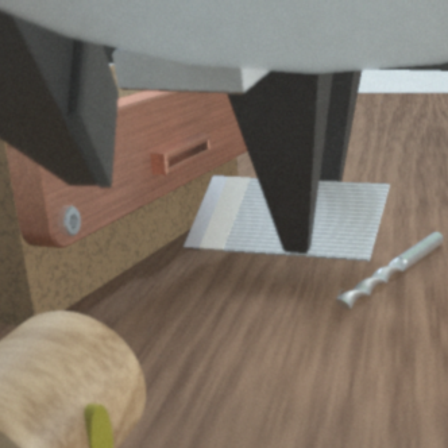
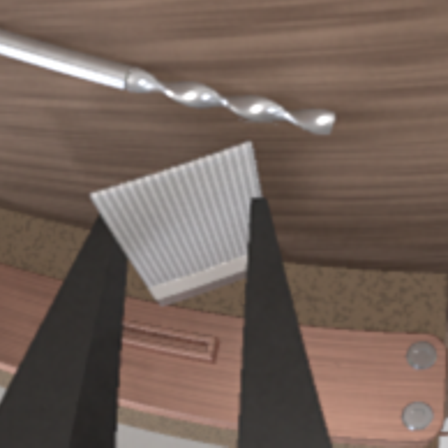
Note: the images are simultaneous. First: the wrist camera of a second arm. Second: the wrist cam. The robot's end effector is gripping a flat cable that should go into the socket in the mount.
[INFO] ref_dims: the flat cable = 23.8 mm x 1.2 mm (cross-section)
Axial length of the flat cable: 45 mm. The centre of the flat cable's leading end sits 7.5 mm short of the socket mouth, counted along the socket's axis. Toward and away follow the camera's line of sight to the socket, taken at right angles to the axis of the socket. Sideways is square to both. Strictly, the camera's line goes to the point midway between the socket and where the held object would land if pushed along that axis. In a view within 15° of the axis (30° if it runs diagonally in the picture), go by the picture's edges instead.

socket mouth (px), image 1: (190, 153)
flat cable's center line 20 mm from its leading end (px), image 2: (200, 244)
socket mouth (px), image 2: (147, 334)
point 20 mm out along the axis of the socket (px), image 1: (263, 157)
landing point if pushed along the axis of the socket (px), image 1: (171, 210)
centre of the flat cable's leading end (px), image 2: (217, 285)
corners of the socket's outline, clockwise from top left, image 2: (92, 317), (207, 341), (205, 351), (89, 325)

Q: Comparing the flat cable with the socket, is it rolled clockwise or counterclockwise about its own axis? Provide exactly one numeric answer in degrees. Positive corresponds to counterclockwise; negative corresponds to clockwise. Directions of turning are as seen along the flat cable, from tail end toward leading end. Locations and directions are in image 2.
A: 31

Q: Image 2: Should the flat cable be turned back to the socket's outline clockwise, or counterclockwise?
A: clockwise

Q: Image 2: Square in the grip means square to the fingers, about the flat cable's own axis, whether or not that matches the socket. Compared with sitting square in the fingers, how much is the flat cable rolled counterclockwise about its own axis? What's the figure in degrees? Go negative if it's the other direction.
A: 22
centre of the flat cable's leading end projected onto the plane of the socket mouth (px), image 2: (223, 297)
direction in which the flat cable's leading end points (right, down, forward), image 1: [-0.96, -0.11, 0.27]
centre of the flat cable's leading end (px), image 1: (199, 212)
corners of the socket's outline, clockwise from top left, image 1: (168, 159), (208, 141), (209, 148), (169, 167)
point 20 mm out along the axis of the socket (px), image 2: (120, 301)
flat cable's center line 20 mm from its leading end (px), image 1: (276, 216)
